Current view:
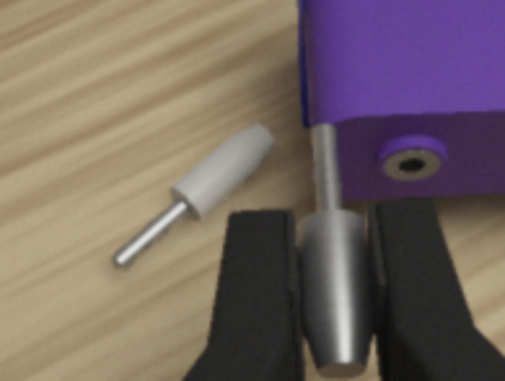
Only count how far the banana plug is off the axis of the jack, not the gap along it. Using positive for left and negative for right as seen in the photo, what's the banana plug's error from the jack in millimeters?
+13.8 mm
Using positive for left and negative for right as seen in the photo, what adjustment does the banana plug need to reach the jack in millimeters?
-13.8 mm
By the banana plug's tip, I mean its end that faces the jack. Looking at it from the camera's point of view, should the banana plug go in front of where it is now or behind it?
behind
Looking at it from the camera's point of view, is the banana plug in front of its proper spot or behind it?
front
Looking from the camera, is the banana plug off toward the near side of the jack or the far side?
Near side
